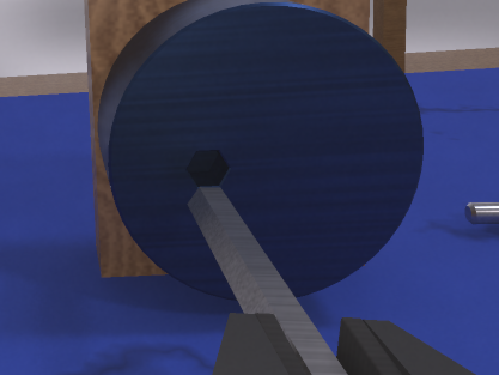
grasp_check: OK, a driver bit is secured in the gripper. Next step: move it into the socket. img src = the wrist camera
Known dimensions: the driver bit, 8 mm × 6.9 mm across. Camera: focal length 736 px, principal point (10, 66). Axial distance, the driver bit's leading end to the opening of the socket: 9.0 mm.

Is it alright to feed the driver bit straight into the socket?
No. Turn the driver bit 5 deg anticlockwise, as seen from its rear end. Move the driver bit 0.0019 m to the right and 0.0039 m toward the top of the picture. Then push it straight in.

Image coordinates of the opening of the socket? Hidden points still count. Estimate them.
(208, 169)

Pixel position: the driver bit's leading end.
(208, 203)

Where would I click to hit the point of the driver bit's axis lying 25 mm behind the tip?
(244, 264)

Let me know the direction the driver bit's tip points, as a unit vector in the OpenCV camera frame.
[0.04, -0.20, 0.98]

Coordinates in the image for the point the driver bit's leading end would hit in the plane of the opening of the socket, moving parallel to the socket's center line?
(198, 187)

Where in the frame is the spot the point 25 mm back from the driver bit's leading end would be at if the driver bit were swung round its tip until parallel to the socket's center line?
(244, 261)
